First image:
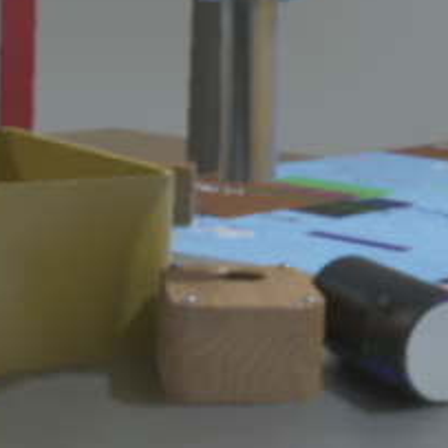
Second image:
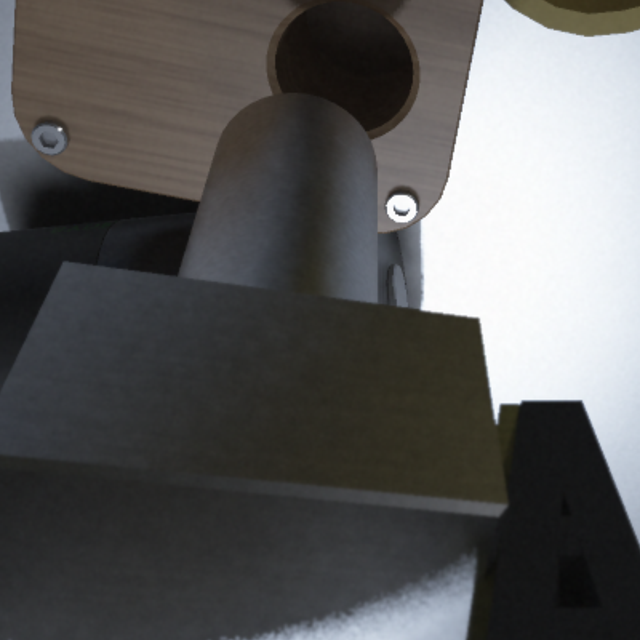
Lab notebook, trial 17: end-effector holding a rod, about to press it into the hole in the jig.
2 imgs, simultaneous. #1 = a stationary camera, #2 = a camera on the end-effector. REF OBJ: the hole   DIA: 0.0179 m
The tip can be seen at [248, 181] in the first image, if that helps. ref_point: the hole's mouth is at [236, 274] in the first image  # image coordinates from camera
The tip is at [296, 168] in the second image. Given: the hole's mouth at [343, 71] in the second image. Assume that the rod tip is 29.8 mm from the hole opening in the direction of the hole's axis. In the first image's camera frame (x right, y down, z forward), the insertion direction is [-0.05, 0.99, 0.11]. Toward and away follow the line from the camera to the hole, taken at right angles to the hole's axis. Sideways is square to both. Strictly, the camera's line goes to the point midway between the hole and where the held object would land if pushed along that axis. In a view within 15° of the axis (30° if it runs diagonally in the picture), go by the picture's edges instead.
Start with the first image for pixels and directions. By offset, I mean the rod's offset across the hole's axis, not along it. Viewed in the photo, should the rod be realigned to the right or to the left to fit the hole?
Left
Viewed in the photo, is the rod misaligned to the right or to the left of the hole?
Right
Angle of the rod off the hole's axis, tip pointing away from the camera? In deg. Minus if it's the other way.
-6
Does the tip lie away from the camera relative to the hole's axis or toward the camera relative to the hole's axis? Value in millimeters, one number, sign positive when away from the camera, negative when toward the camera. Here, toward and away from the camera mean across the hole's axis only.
-0.7
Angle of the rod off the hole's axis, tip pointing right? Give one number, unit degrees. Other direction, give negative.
2
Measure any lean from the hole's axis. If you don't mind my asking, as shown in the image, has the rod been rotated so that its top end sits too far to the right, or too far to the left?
Its top end sits 2° too far to the left.
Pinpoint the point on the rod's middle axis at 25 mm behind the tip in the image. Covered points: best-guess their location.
[248, 101]
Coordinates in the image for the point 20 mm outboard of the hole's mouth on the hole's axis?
[239, 212]
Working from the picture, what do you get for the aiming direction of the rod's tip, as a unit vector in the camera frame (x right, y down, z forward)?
[-0.01, 1.00, 0.01]
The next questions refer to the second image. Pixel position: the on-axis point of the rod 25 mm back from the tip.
[282, 265]
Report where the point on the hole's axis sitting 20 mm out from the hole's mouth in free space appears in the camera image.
[321, 122]
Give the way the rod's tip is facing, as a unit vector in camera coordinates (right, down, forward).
[-0.16, -0.45, 0.88]
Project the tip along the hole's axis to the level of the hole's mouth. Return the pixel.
[333, 86]
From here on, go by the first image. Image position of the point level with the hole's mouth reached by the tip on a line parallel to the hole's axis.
[244, 275]
